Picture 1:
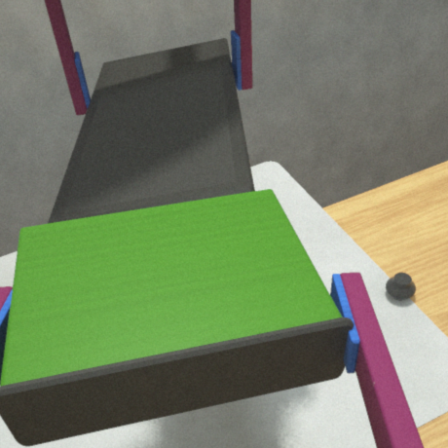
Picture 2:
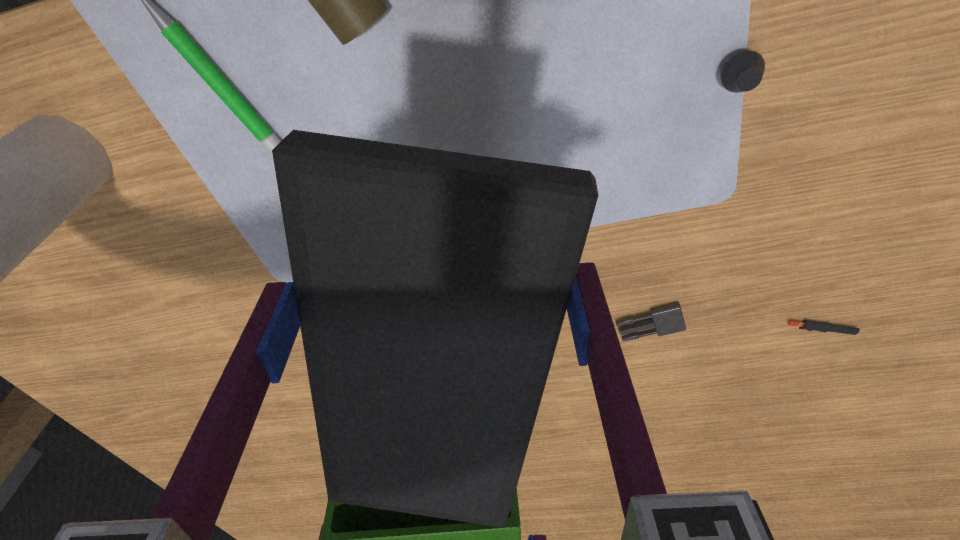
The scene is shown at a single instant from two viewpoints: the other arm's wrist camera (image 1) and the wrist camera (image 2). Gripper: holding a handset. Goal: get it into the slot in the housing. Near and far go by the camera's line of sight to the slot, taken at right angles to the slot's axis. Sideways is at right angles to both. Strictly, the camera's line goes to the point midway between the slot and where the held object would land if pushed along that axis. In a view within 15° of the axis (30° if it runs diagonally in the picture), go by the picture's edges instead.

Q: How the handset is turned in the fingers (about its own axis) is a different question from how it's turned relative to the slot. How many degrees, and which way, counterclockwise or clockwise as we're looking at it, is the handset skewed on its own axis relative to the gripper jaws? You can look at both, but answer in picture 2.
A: 7 degrees clockwise
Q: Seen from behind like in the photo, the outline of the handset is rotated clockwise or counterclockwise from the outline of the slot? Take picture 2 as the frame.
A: clockwise
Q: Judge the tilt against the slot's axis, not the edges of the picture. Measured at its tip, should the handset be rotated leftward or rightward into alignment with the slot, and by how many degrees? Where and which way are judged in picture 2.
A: Rightward, 9°
